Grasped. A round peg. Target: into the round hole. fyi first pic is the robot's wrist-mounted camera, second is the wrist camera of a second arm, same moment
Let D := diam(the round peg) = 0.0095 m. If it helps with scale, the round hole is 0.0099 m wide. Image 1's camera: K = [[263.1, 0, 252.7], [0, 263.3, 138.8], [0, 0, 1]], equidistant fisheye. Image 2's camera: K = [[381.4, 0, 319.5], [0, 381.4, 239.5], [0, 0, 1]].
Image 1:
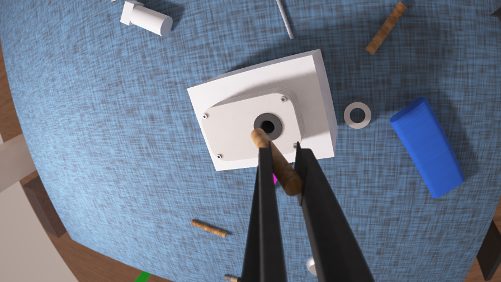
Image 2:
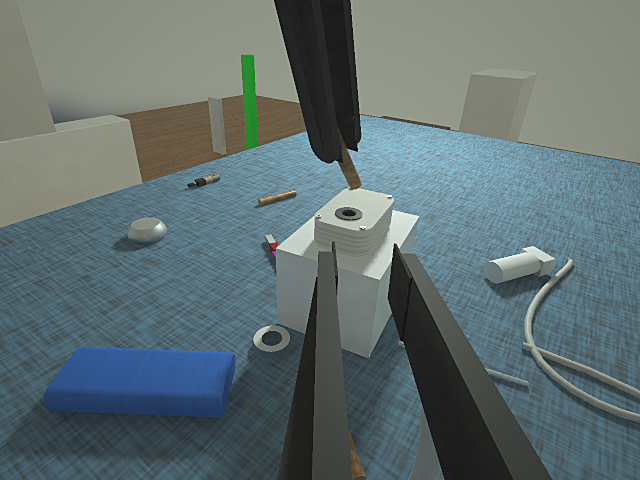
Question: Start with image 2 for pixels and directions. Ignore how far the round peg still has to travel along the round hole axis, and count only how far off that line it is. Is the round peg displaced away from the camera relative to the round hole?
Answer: No

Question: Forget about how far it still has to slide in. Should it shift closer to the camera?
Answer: No

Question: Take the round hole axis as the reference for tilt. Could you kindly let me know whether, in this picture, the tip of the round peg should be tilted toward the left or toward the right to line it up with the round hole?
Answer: The tip should be tilted toward the left.

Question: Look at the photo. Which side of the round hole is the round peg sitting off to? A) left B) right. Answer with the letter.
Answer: B

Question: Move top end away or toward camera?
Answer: away

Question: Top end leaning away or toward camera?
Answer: toward
